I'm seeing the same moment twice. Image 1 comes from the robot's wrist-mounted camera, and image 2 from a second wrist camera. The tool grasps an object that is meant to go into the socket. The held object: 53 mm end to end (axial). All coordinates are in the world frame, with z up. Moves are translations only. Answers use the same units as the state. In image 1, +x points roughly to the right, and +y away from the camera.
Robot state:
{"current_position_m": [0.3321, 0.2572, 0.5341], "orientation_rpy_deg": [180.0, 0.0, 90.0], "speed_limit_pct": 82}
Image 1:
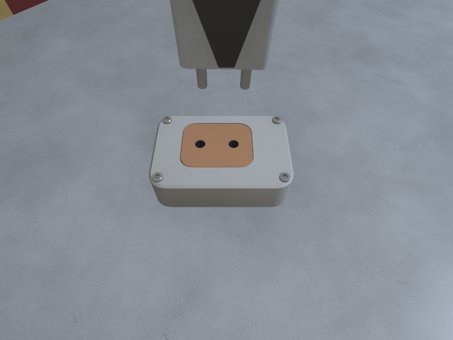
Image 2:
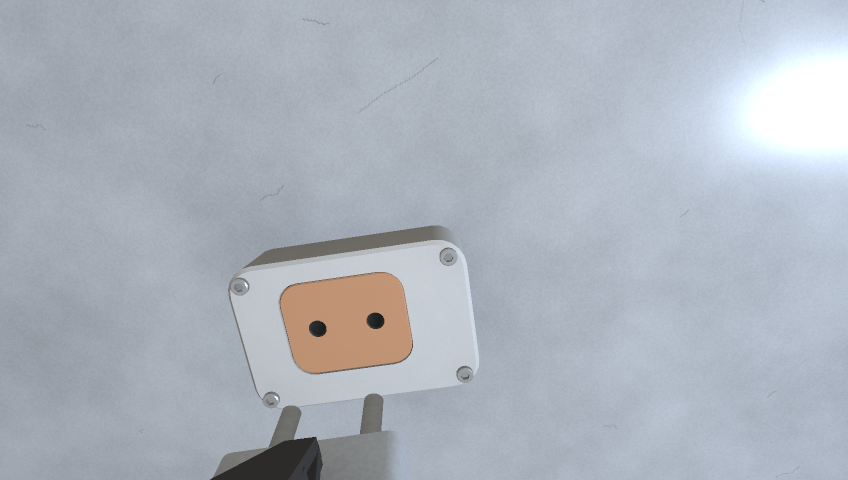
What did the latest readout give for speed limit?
82%
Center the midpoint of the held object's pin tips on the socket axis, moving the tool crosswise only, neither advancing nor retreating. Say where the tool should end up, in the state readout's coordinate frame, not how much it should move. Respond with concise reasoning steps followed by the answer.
Now at [0.3321, 0.2572, 0.5341]
Move by [-0.0042, 0.0008, 0.0000]
x: 0.3321 - 0.0042 = 0.3279
y: 0.2572 + 0.0008 = 0.2580
z: 0.5341 + 0.0000 = 0.5341
=> [0.3279, 0.2580, 0.5341]
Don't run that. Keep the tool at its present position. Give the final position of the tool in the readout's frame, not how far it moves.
[0.3321, 0.2572, 0.5341]
